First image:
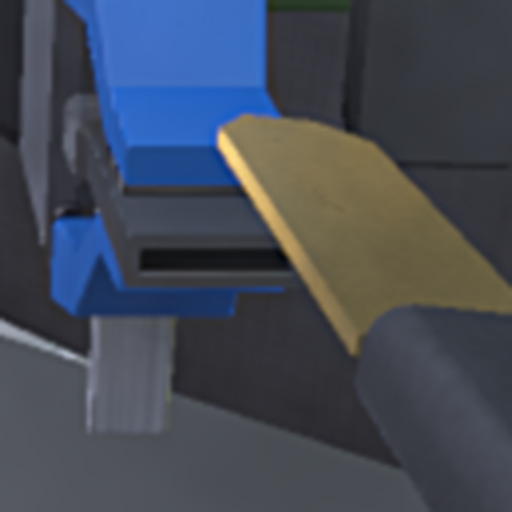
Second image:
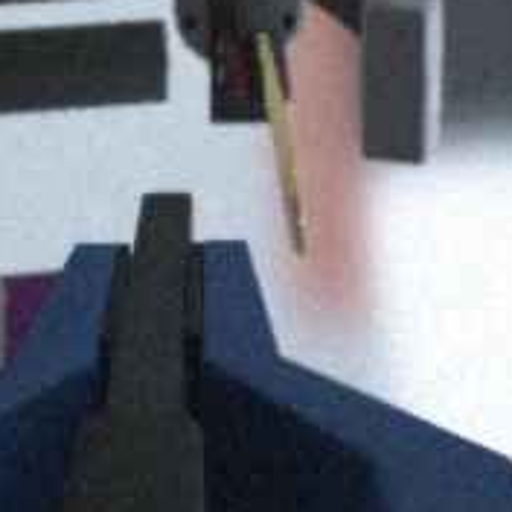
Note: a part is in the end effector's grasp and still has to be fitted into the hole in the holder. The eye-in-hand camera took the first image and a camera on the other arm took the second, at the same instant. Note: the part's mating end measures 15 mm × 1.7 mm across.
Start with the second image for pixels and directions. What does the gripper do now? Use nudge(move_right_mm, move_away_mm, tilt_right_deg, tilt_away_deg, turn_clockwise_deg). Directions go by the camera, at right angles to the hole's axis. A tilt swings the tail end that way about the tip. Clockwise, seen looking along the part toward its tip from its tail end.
nudge(-15.2, 4.4, 0, 0, -6)
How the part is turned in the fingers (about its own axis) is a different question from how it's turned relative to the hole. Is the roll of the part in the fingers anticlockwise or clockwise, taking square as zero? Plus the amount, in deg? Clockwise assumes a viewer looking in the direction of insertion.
clockwise, 6°
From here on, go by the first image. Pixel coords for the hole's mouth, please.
(217,261)
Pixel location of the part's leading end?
(278,121)
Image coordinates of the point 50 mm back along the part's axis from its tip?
(418,298)
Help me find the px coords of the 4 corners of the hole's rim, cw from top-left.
(142,250), (294,250), (292,272), (141,272)
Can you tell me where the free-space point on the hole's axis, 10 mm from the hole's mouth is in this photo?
(235,295)
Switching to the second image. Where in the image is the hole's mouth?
(169,268)
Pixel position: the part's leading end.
(298,225)
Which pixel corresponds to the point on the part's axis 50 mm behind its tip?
(270,90)
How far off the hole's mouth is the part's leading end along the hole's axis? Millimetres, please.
0.2 mm
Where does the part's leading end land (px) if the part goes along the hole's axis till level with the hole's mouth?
(298,226)
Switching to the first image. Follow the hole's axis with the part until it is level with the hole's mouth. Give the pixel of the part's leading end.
(278,121)
